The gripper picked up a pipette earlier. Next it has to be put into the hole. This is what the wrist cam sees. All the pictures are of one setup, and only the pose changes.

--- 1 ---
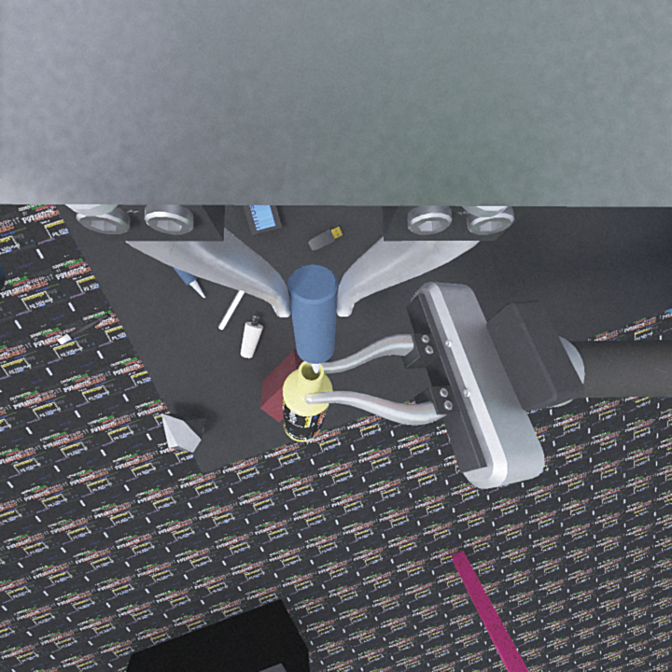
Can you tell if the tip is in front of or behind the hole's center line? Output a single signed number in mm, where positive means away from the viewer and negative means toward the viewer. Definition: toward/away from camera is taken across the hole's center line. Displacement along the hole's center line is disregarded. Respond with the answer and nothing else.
-2
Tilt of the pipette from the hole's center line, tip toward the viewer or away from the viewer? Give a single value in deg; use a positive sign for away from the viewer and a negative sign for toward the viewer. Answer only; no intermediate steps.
-1
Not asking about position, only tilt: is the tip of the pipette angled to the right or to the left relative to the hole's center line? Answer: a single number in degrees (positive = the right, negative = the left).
6
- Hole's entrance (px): (311, 371)
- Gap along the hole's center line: 5 mm

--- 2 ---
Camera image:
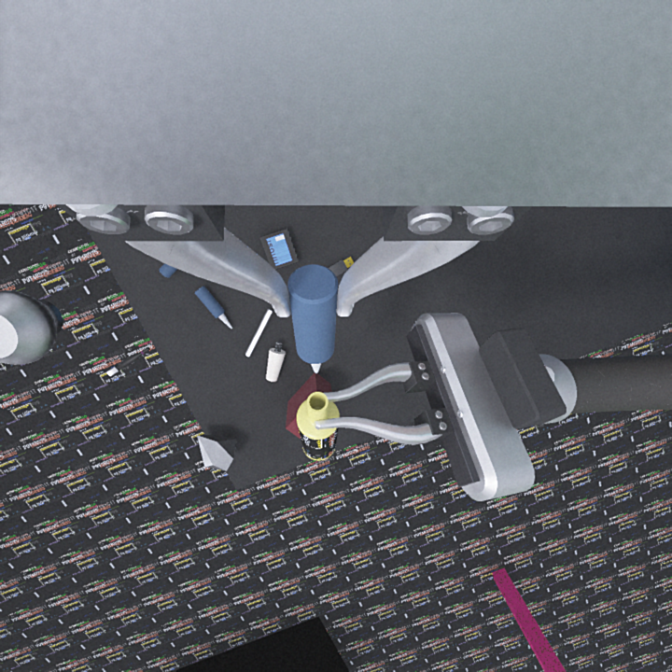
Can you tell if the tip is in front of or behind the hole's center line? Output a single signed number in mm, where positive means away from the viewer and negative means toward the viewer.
0
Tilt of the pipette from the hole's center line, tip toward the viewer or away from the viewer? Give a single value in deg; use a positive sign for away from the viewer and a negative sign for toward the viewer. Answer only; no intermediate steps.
0
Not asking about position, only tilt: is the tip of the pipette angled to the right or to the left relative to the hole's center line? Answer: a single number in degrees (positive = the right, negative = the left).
0
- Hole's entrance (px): (317, 401)
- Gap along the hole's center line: 45 mm

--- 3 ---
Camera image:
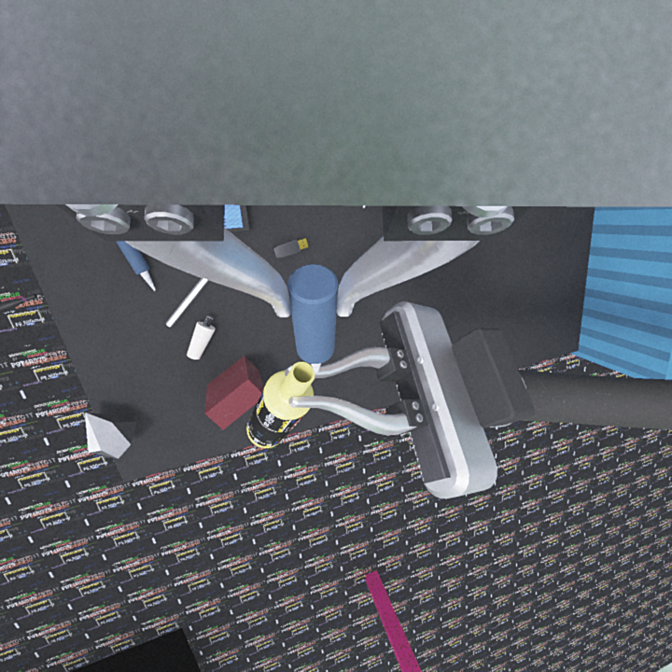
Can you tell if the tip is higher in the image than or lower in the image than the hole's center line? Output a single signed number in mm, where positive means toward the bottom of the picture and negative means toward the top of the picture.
1
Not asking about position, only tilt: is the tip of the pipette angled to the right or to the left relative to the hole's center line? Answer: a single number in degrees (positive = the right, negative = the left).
18
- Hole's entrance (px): (302, 373)
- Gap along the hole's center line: 7 mm

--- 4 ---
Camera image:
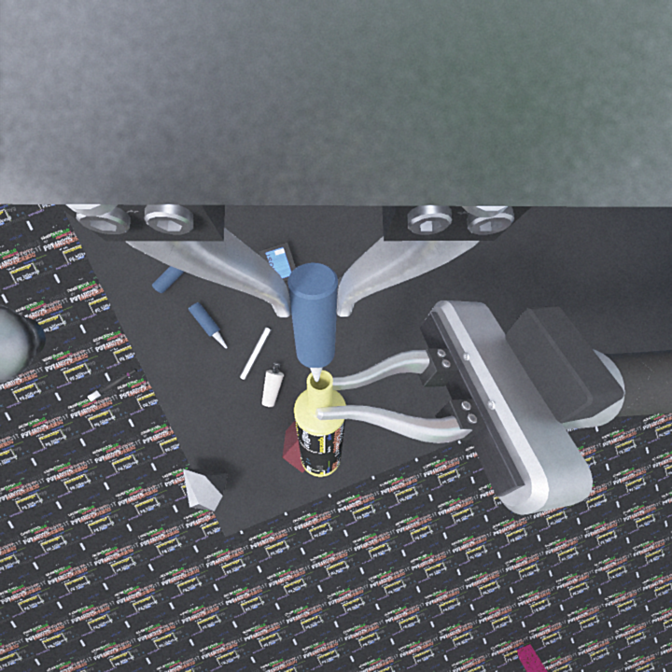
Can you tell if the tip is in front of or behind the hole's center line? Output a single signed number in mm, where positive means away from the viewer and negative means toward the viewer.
0
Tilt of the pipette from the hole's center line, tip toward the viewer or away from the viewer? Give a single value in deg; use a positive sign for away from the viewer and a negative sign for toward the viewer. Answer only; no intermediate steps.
4
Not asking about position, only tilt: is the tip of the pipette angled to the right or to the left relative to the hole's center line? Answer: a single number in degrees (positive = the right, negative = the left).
0
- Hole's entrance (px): (320, 381)
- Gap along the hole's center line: 2 mm

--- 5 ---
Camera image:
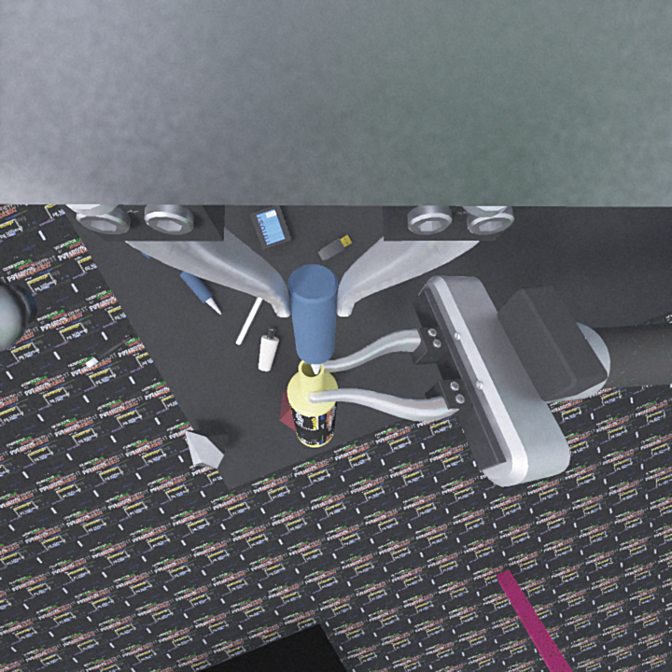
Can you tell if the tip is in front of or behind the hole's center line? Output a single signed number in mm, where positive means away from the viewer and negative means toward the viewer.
-3
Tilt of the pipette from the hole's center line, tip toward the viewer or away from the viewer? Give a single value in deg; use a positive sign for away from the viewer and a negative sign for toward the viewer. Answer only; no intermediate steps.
0
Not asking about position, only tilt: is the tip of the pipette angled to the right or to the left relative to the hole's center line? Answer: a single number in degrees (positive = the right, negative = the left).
0
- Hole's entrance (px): (311, 368)
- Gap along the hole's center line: 2 mm

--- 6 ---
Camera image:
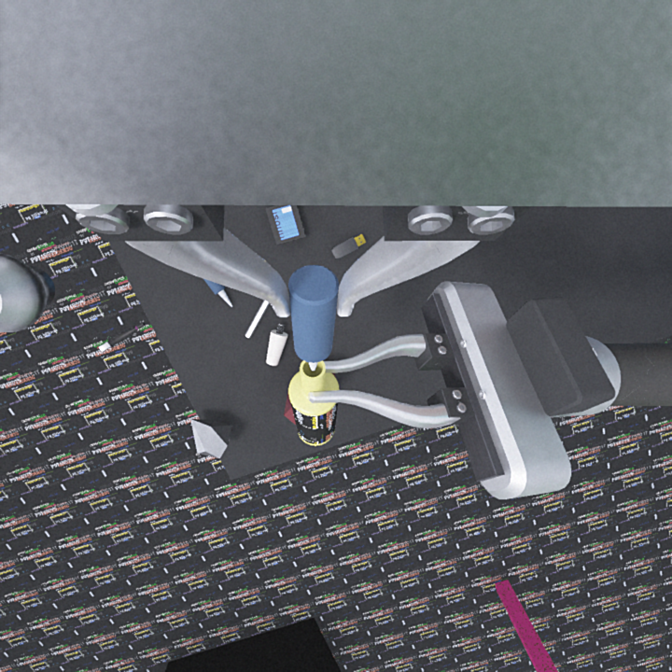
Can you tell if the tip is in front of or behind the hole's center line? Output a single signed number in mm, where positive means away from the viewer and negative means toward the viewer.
-1
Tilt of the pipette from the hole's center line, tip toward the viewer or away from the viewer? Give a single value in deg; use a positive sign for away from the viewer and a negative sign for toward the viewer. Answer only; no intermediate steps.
1
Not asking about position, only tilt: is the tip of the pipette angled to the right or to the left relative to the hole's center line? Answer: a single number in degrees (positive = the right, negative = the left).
-1
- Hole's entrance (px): (312, 368)
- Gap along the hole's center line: 2 mm
